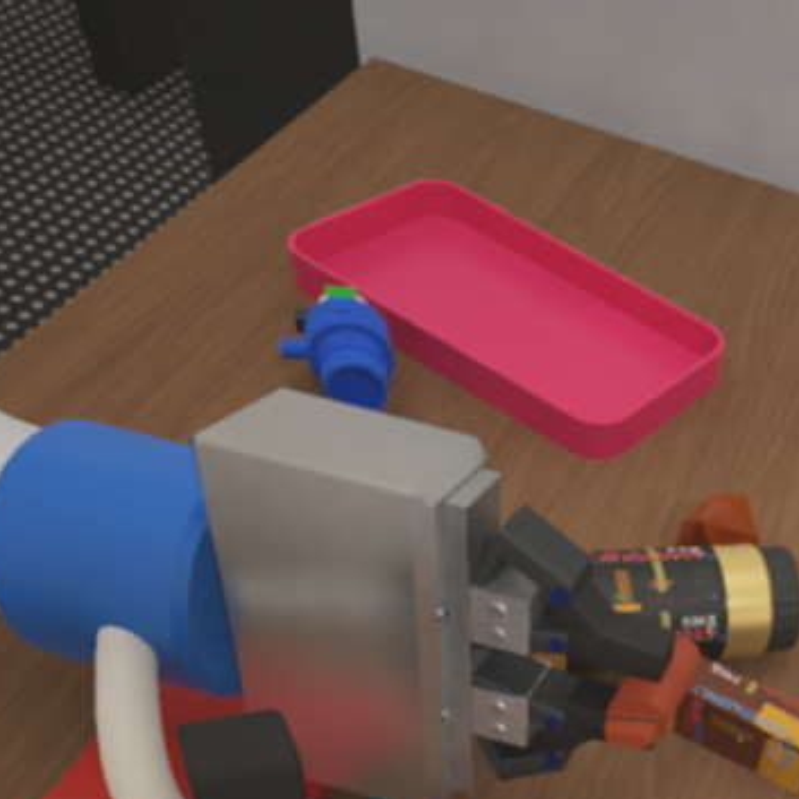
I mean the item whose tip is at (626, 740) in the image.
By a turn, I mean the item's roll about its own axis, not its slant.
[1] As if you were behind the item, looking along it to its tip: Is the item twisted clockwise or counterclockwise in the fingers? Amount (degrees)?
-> 12.8° clockwise
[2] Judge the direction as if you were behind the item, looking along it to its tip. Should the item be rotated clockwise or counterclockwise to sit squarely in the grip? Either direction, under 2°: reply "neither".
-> Counterclockwise
